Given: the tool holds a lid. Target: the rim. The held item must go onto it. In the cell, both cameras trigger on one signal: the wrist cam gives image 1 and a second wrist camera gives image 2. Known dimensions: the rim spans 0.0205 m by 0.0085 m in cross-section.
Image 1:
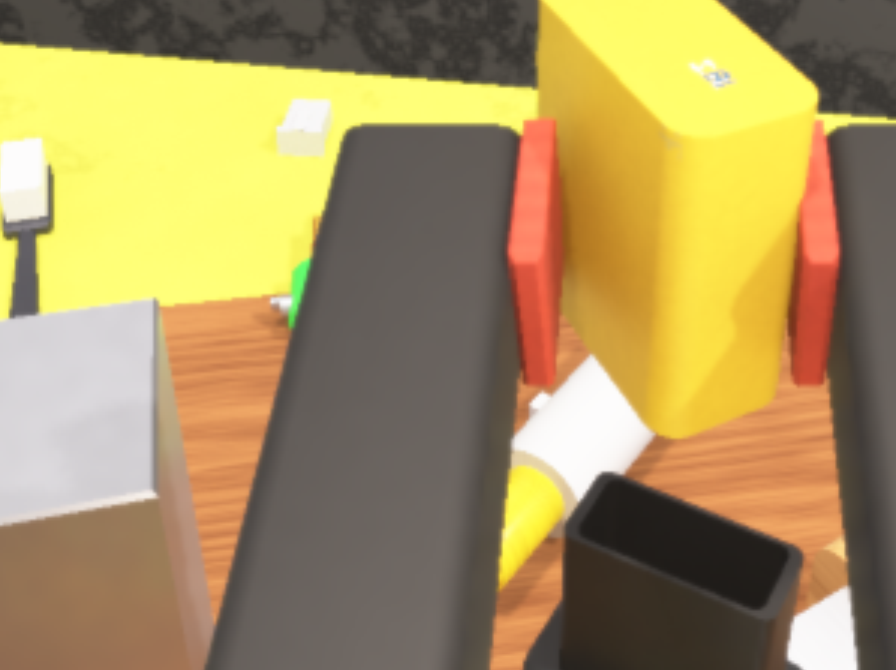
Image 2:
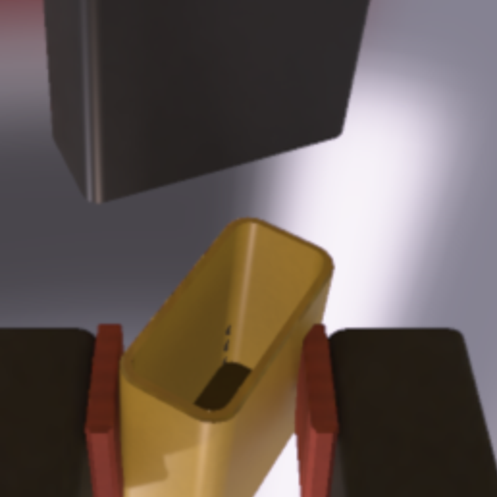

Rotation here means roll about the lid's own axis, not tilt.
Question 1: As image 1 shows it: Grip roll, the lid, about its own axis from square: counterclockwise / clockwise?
counterclockwise

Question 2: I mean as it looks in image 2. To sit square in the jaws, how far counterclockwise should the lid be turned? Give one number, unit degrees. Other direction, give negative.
+30

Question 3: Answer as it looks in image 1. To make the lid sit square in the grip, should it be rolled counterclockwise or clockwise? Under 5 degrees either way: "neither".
clockwise
